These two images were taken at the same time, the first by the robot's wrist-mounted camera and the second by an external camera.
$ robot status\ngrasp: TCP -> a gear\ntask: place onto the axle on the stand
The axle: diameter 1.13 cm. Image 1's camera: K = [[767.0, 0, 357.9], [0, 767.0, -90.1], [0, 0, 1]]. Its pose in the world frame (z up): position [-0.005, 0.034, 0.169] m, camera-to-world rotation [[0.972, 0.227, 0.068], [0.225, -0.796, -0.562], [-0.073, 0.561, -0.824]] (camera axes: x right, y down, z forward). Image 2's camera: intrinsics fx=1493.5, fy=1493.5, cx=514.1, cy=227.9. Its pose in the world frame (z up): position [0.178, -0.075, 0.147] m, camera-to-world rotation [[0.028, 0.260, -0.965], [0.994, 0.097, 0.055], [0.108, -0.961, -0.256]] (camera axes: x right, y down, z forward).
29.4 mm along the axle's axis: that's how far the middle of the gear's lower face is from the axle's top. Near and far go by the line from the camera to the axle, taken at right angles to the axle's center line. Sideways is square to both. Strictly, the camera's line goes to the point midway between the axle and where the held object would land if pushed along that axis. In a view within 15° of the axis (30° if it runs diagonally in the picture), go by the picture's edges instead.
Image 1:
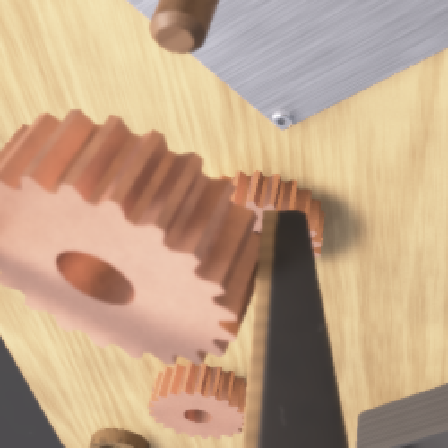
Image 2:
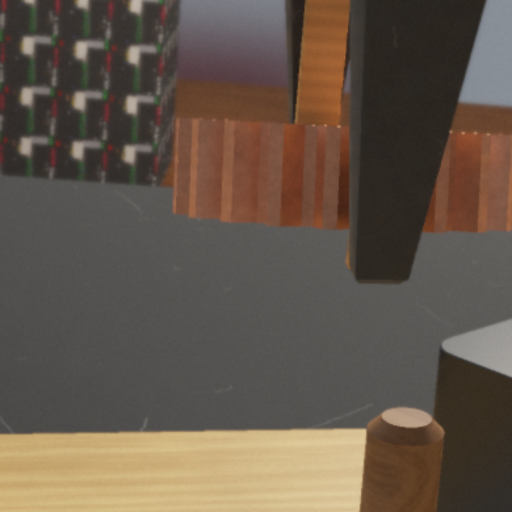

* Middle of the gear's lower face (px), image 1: [136, 209]
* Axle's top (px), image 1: [174, 39]
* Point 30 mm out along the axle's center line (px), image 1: [123, 171]
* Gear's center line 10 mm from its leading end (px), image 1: [104, 263]
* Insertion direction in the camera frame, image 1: [0.07, -0.56, 0.82]
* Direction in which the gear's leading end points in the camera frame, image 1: [0.27, -0.54, 0.79]
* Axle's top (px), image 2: [406, 417]
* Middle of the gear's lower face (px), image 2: [348, 218]
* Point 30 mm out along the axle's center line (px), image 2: [426, 217]
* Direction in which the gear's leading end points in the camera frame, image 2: [-0.05, 1.00, 0.06]
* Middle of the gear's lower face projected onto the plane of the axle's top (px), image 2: [332, 417]
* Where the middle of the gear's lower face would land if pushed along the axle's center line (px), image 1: [182, 79]

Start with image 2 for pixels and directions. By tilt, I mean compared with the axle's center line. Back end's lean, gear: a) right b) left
b

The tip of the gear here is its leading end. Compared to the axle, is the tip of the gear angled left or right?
Right.

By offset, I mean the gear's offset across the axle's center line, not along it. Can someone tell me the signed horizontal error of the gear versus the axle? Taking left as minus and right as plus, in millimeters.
-10.7 mm

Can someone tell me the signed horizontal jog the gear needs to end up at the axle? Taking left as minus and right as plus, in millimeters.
+10.7 mm

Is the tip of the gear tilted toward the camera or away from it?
toward

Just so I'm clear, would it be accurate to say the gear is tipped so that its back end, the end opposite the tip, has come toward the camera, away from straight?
No

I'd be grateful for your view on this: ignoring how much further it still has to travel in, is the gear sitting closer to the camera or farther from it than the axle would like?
closer

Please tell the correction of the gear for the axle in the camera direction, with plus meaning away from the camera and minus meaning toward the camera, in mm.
+2.1 mm

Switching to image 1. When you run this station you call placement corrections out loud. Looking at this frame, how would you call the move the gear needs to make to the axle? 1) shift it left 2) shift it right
1

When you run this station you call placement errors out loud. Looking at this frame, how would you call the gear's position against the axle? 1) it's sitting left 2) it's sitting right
2
